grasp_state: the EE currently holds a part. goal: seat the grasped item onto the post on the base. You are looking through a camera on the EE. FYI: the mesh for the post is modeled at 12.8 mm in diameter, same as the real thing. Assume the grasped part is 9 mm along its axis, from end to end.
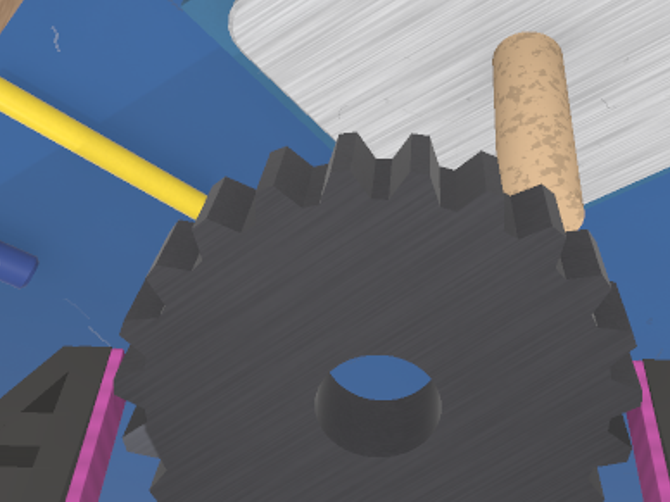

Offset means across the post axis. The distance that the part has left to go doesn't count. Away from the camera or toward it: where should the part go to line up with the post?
Away from it
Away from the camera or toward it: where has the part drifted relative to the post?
Toward it
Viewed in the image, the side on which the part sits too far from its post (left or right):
Left
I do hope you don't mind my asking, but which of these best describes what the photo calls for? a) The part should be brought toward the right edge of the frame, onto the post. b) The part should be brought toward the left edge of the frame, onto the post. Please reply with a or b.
a
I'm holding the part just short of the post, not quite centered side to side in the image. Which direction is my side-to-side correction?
Rightward.
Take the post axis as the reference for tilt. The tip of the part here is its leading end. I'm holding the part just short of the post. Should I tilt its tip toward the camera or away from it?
Toward the camera.
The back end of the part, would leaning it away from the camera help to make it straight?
Yes
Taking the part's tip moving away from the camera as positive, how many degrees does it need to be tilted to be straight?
-19°
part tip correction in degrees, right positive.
2
